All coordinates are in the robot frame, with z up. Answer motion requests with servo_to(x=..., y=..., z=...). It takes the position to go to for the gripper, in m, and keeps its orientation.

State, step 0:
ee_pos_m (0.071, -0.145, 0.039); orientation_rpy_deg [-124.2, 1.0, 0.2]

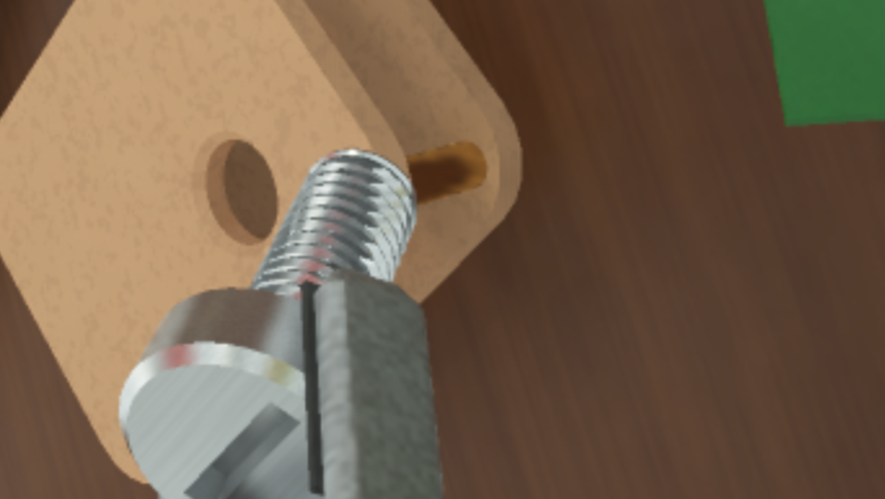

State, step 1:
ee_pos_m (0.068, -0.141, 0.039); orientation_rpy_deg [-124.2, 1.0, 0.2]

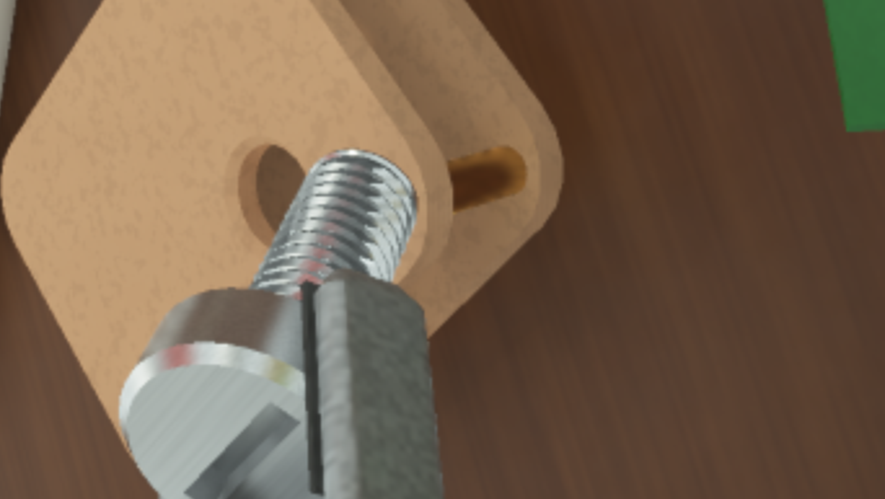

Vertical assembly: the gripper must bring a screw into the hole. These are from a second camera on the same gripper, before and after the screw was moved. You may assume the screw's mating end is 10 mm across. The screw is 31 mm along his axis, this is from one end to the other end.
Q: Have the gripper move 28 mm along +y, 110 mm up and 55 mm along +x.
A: servo_to(x=0.123, y=-0.113, z=0.149)
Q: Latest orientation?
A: [-124.2, 1.0, 0.2]
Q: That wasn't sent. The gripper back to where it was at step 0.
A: servo_to(x=0.071, y=-0.145, z=0.039)
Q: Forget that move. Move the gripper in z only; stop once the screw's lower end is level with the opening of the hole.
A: servo_to(x=0.068, y=-0.141, z=0.026)
